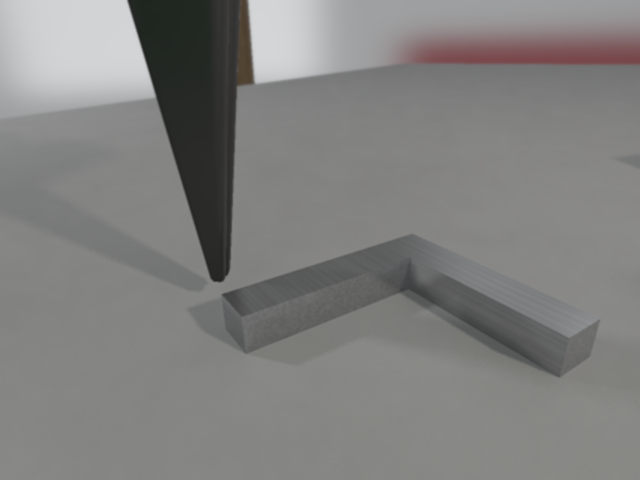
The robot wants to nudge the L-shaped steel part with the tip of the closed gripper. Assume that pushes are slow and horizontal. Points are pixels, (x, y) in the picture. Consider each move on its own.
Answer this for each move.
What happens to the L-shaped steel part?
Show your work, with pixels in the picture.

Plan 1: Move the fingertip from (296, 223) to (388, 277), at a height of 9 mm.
Center of mass: (400, 291)
The line of the push goes through the center of mass.
That leaves almost no lever to turn it.
Answer: It slides along with almost no turn.

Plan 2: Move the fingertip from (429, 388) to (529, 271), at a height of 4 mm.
Center of mass: (400, 291)
Looking along the push, its line passes 29 mm right of the center of mass.
Pushing on the right turns it counterclockwise.
Answer: It slides, and turns counterclockwise by about 45° (seen from above).

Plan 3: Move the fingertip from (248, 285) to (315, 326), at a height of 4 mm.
Center of mass: (400, 291)
Looking along the push, its line passes 33 mm right of the center of mass.
Pushing on the right turns it counterclockwise.
Answer: It slides, and turns counterclockwise by about 25° (seen from above).
